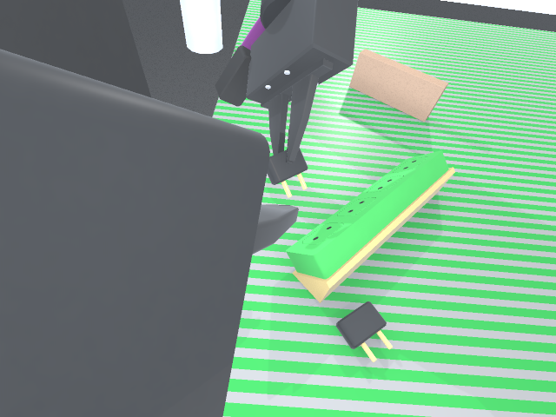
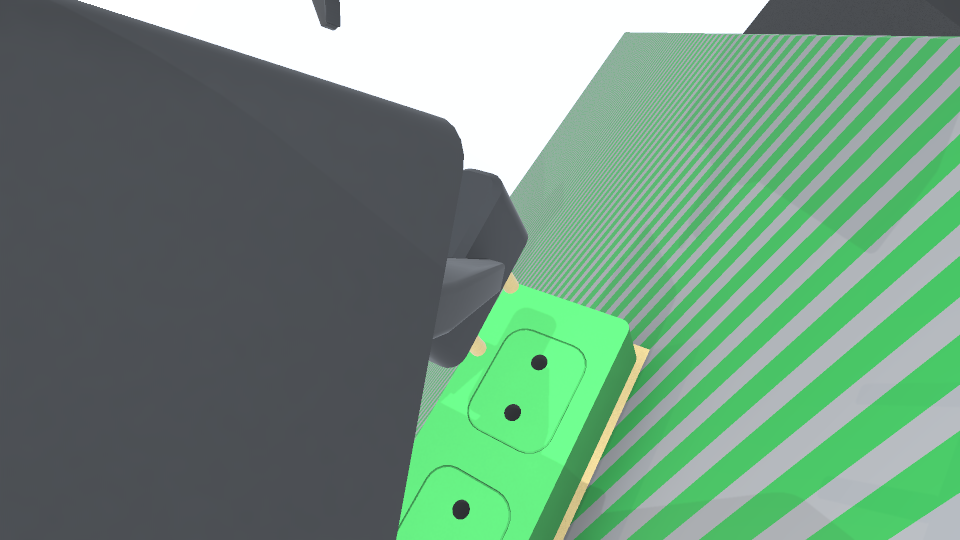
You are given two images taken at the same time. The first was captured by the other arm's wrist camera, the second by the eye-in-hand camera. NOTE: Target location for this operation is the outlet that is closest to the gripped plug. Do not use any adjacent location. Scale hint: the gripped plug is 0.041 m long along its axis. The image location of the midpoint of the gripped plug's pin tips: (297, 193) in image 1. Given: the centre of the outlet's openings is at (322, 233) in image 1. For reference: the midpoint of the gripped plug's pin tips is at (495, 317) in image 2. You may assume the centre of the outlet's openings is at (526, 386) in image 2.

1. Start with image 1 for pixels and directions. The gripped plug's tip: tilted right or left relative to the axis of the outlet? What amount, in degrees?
3 deg left
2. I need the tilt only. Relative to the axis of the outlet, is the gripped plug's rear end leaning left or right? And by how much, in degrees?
3 deg right
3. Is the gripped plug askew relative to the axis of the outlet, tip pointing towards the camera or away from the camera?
towards
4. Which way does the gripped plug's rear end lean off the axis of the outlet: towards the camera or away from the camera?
away
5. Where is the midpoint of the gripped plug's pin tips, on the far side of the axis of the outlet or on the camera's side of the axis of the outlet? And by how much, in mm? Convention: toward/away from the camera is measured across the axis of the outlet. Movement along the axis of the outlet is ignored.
0.7 mm to the far side
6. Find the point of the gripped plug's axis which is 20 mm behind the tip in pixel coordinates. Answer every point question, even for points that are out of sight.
(289, 173)
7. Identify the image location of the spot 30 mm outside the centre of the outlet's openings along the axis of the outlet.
(309, 206)
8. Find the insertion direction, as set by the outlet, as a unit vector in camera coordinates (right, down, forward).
[0.46, 0.87, 0.19]
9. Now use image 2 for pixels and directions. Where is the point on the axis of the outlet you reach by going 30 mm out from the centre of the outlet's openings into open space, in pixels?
(499, 348)
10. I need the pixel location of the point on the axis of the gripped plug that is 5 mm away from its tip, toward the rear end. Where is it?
(489, 310)
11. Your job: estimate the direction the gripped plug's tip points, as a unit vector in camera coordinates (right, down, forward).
[0.32, 0.45, 0.83]
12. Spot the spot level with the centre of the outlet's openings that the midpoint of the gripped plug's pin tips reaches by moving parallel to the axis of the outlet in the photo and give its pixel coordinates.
(536, 382)
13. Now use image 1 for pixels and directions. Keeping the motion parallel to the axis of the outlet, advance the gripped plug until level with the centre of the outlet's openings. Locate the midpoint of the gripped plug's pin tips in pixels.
(318, 234)
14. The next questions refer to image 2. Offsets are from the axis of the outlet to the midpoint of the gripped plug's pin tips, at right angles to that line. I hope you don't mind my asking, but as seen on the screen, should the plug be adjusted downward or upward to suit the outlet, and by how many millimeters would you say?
Downward, 1.0 mm
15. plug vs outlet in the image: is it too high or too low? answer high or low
high
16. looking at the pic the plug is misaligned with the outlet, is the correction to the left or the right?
to the left
